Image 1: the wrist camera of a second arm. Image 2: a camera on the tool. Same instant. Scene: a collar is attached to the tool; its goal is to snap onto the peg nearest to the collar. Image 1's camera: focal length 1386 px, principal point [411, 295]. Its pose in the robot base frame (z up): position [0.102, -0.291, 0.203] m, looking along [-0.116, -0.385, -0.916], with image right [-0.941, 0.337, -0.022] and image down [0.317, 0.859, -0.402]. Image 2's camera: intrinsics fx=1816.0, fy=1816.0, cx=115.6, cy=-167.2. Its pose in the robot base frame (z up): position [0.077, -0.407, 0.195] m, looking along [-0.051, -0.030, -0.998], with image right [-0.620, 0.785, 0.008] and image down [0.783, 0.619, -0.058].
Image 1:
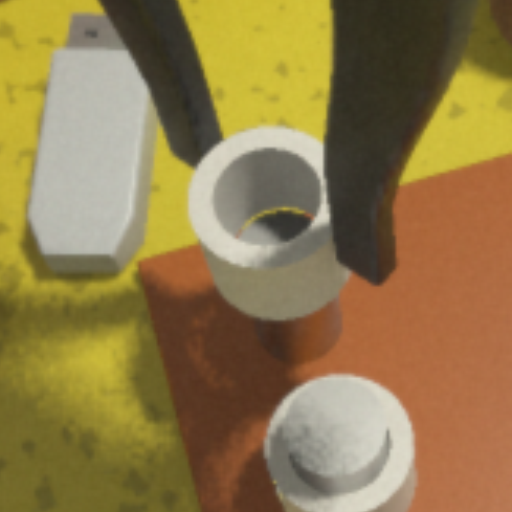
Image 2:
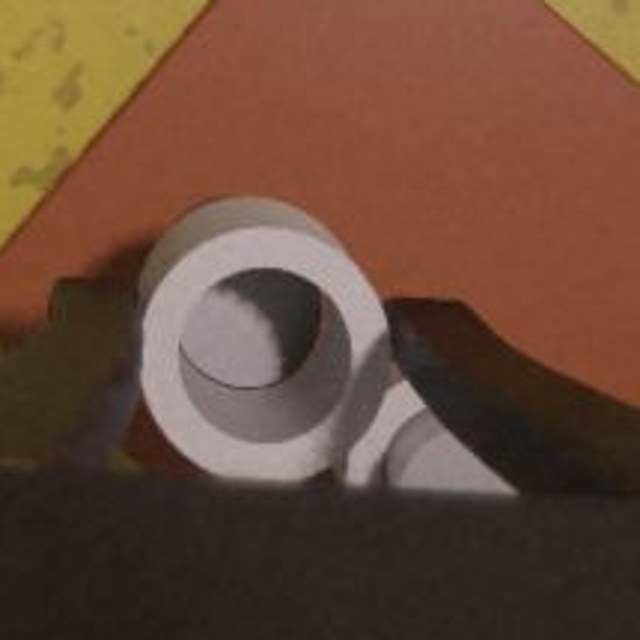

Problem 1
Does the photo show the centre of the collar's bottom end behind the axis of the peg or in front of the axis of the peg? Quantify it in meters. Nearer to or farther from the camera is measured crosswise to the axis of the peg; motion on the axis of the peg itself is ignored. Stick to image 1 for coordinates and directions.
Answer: 0.0000 m
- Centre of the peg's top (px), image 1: [282, 253]
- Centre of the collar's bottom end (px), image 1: [282, 253]
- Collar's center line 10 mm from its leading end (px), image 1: [273, 221]
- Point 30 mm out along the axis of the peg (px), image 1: [255, 146]
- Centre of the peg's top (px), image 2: [247, 310]
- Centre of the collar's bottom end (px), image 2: [247, 310]
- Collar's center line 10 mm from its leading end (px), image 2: [257, 335]
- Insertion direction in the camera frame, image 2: [-0.01, 0.06, 1.00]
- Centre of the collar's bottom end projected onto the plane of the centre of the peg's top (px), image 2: [247, 310]
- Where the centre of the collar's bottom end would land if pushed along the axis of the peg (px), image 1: [282, 253]
